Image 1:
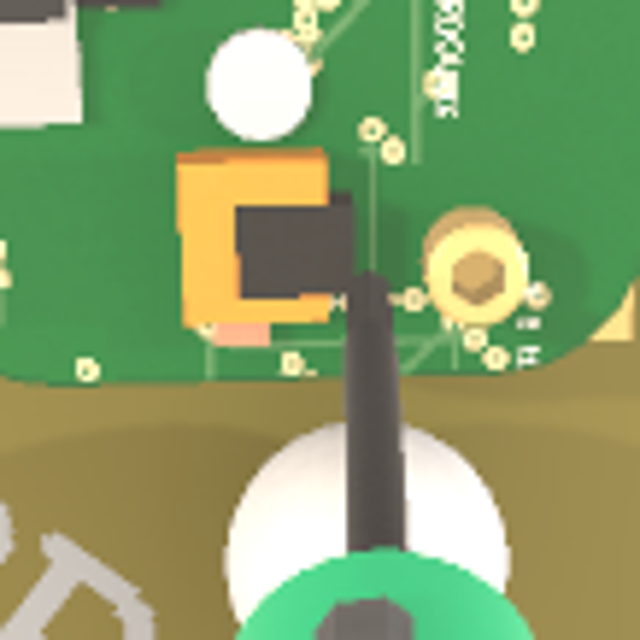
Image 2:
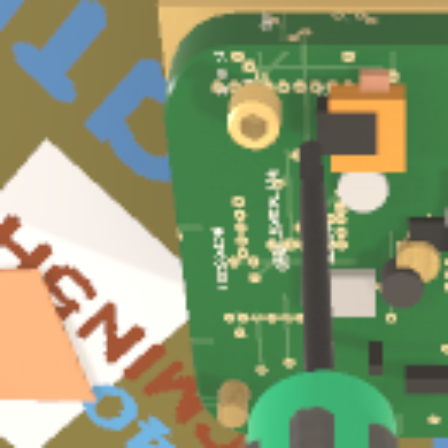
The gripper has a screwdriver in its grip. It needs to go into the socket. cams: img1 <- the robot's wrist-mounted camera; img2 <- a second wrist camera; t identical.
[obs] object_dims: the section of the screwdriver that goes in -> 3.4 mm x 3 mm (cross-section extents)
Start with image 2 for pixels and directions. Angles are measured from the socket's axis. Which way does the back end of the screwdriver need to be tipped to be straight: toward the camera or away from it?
The back end needs to be tipped away from the camera.
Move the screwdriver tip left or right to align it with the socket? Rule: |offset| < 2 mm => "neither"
Left
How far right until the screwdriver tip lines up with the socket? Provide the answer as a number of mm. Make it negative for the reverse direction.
-7.9
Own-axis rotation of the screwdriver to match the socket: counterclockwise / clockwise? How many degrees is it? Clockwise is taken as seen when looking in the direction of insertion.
Hard to tell from this view: probably between 18.0 degrees clockwise and 10.0 degrees counterclockwise. A closer look or another angle would help.
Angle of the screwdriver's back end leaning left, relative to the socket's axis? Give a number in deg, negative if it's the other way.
-2.8
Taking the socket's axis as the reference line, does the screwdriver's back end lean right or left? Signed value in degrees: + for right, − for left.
2.8
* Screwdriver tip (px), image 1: (368, 293)
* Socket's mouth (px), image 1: (478, 277)
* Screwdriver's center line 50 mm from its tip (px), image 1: (380, 619)
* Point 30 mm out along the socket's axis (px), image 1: (530, 418)
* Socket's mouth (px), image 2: (253, 127)
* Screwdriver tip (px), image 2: (311, 150)
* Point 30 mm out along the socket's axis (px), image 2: (239, 262)
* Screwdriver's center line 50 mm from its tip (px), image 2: (319, 380)
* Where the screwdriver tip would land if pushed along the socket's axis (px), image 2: (312, 130)
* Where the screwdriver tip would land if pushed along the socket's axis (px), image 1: (363, 273)
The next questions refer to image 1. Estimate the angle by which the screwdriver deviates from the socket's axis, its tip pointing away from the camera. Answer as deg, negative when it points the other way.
-2.0
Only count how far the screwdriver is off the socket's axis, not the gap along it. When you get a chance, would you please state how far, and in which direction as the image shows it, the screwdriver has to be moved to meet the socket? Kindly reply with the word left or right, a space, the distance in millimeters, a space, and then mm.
right 7.4 mm
